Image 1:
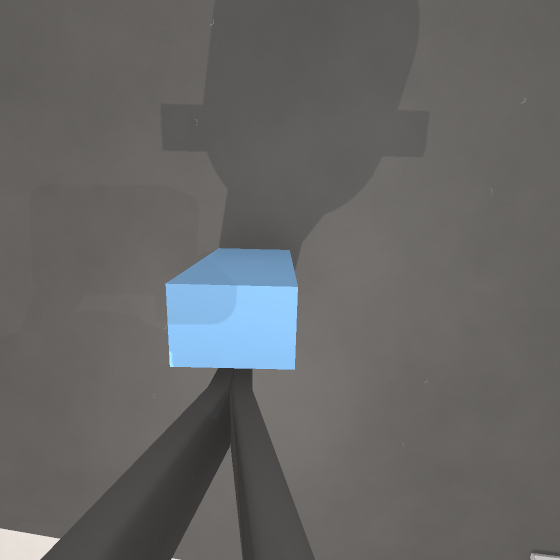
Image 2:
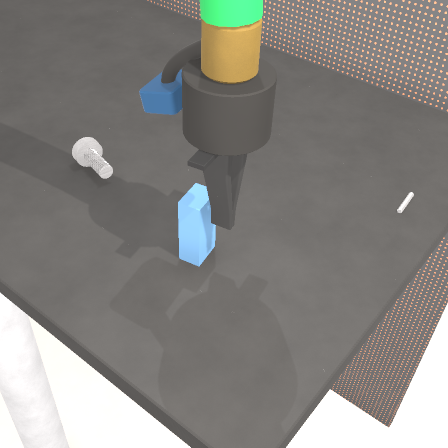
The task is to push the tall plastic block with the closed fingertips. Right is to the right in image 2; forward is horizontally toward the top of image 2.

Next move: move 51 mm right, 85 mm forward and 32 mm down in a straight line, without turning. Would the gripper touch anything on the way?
No.
